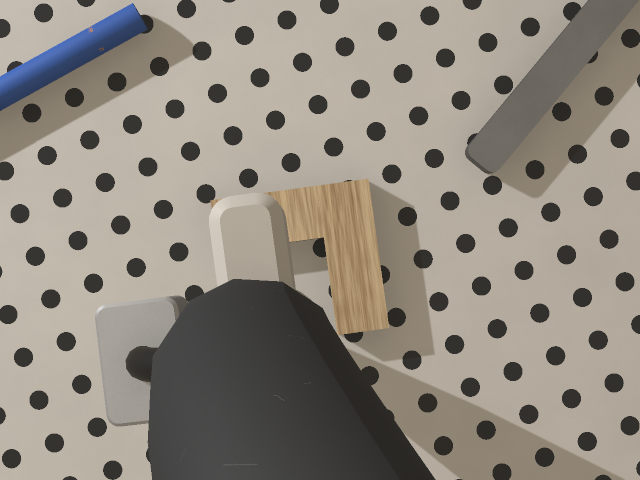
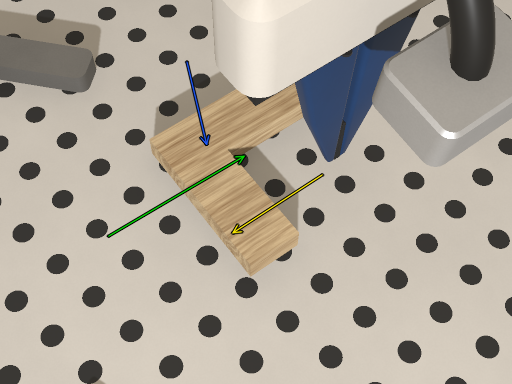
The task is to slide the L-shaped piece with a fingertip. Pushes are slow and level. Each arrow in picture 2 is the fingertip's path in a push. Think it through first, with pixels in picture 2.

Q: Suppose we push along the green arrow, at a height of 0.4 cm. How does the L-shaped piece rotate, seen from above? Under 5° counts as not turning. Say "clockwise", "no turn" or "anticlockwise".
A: Center of mass: (234, 160)
Path: (108, 236) to (244, 156)
The line of the push goes through the center of mass.
That leaves almost no lever to turn it.
Answer: no turn
